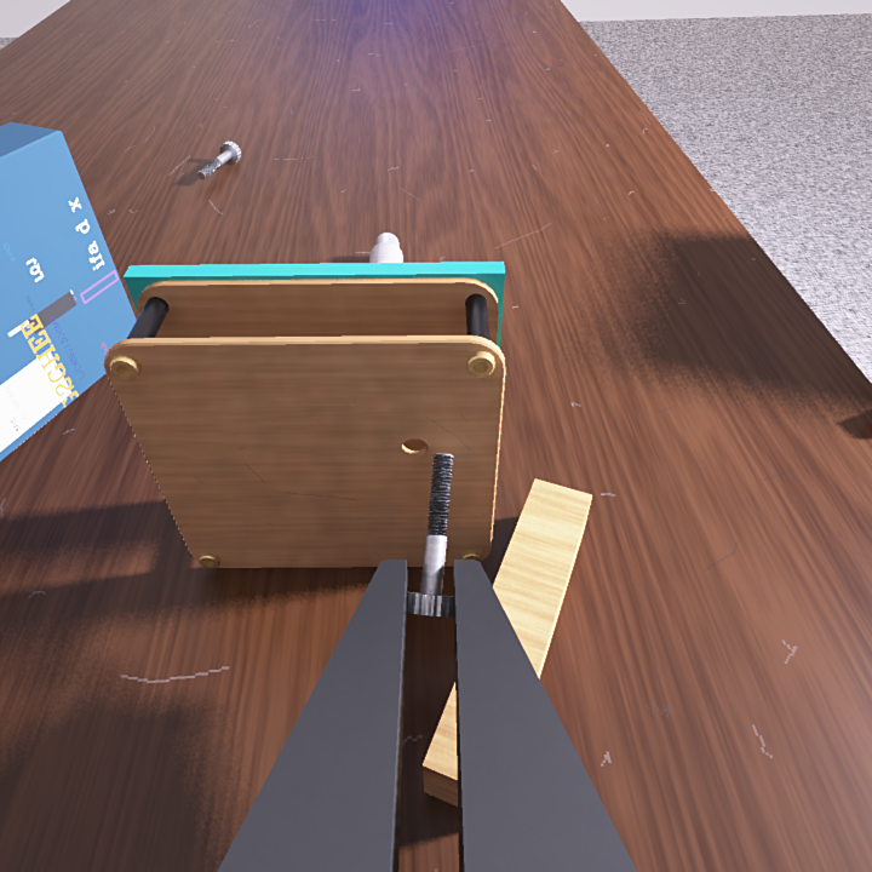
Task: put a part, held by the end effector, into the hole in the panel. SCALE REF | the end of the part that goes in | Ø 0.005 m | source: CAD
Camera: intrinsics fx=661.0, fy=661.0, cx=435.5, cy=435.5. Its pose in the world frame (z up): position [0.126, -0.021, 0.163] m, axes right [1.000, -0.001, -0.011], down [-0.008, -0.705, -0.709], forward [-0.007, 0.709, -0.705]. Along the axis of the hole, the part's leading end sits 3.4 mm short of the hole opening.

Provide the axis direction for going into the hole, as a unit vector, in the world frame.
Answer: [0.00, 1.00, 0.00]
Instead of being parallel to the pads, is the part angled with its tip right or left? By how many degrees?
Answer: Right, 5°
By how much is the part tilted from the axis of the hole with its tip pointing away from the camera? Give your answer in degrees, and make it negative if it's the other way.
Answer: -33
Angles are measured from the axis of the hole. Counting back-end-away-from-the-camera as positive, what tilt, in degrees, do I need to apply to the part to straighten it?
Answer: -33 degrees
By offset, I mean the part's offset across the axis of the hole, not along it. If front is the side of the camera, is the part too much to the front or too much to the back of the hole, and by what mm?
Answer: Too much to the front, 1 mm.
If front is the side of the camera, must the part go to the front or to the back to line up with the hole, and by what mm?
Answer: To the back, 1 mm.
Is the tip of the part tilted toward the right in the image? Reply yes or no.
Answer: yes
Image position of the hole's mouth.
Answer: (415,447)
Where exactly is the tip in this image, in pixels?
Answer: (443,455)
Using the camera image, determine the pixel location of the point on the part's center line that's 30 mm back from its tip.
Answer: (431,587)
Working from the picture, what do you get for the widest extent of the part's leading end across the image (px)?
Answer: 20 px
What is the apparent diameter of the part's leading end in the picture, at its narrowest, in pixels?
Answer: 4 px
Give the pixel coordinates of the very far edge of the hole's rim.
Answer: (415,456)
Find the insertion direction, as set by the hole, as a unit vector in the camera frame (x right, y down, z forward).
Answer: [0.00, -0.70, 0.71]
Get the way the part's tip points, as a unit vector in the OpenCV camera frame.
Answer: [0.09, -0.97, 0.20]
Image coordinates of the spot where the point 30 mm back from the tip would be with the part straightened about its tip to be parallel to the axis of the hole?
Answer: (445,563)
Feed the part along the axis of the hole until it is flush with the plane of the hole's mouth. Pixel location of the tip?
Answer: (443,444)
